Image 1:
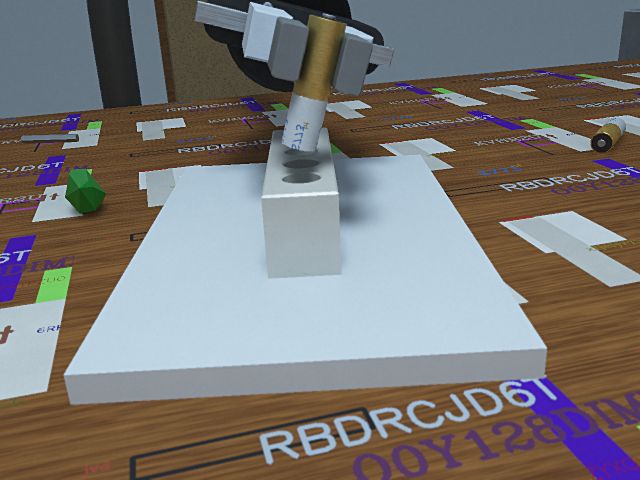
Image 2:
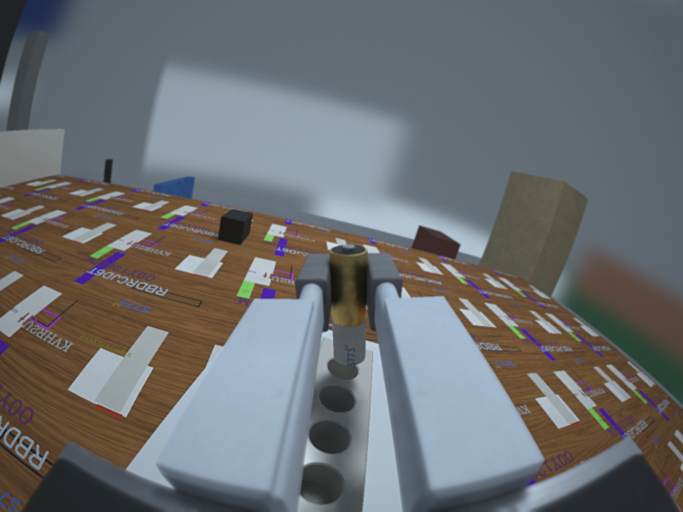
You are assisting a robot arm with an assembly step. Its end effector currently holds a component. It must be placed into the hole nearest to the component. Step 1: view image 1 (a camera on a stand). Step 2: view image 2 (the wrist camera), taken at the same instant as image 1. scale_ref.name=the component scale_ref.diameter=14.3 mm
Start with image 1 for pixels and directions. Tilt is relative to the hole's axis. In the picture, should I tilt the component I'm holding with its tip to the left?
No
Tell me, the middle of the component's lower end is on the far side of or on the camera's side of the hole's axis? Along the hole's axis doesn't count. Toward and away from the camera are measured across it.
Far side
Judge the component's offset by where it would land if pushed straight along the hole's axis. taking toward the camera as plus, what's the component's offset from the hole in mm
-5 mm
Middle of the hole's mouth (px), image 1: [301, 177]
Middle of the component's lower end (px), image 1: [298, 146]
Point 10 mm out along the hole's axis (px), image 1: [299, 152]
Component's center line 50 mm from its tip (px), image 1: [328, 18]
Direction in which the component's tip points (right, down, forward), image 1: [-0.23, 0.91, 0.35]
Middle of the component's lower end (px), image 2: [349, 356]
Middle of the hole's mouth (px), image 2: [343, 367]
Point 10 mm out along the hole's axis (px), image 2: [348, 352]
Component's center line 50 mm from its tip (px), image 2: [348, 249]
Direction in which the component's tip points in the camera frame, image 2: [0.02, 0.95, 0.30]
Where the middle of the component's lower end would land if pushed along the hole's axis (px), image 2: [342, 374]
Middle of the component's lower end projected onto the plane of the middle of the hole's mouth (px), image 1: [300, 173]
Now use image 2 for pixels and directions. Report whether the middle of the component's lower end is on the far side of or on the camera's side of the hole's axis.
Camera's side
